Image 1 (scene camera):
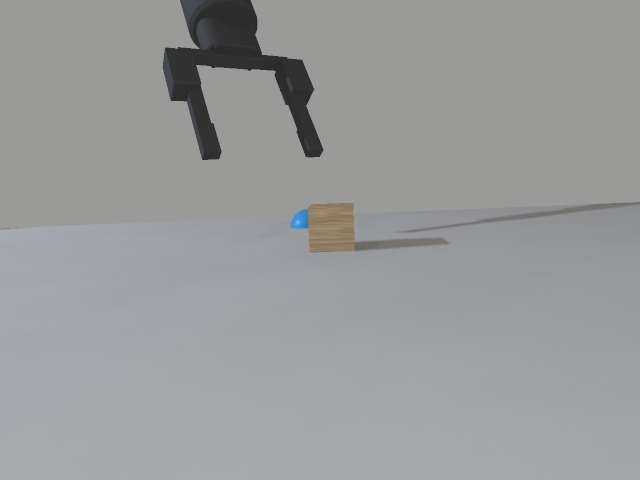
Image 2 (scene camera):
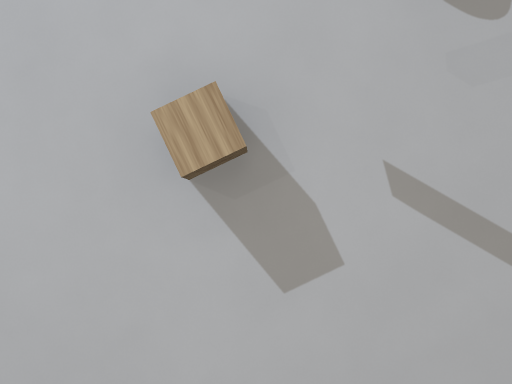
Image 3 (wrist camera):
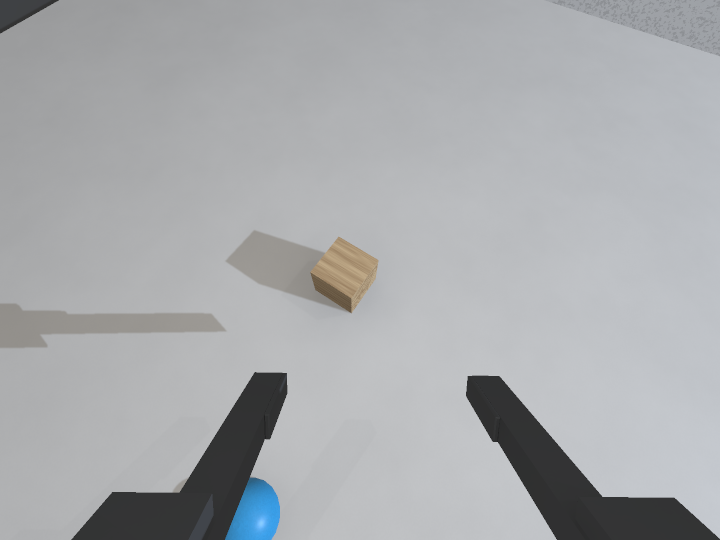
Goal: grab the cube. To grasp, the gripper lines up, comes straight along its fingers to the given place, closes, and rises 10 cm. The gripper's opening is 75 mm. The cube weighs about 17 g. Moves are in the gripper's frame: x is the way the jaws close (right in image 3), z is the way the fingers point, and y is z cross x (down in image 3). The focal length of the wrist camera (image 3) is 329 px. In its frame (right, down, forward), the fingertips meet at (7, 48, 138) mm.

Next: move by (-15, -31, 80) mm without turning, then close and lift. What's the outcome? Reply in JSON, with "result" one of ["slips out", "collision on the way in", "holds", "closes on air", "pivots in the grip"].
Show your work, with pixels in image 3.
Open fingertips: (289, 273) and (406, 275)
Their height above the table: 21 mm
Way in: clear.
The fingers overlap it by 14 mm from their tips.
Width at the pads: 39 mm
Once gripped, the pads press on it about 10° from head-on.
Weight: about 17 g
Center of mass: (345, 275)
The pads can hold that.
Answer: {"result": "holds"}

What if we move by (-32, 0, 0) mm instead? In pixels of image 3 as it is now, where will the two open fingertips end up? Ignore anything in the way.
(209, 381) and (389, 384)

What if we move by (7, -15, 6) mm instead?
(305, 343) and (480, 345)
